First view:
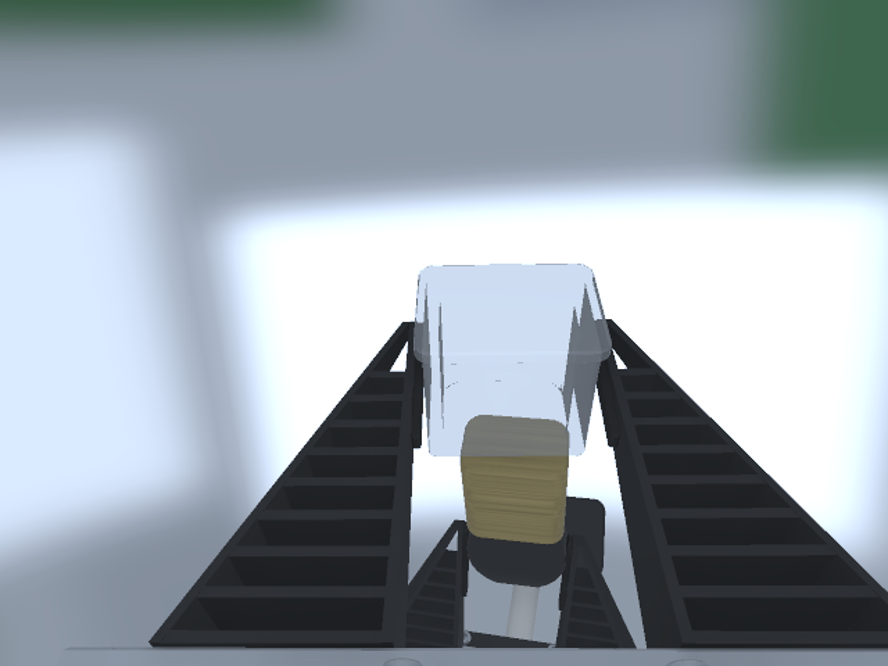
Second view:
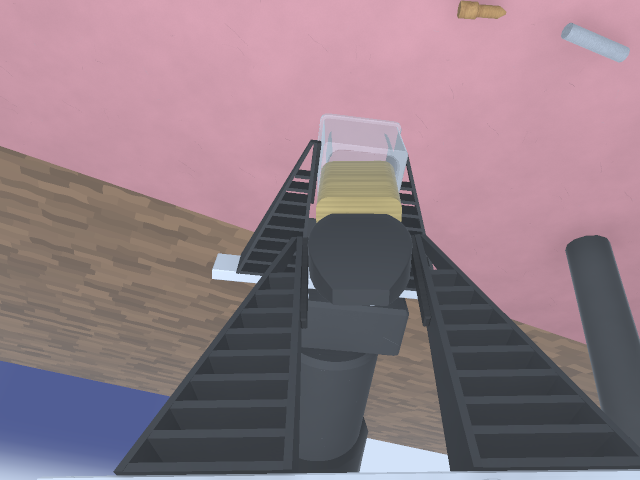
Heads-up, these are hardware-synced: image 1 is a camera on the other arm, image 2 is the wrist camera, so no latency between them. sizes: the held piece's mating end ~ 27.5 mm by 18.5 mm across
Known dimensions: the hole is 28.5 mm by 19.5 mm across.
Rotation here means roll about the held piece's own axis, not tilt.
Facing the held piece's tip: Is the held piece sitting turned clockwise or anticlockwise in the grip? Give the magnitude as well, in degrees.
0°
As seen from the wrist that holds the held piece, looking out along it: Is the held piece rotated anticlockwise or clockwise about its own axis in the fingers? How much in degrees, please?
0°
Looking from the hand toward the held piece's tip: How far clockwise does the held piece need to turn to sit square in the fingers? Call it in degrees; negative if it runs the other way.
0
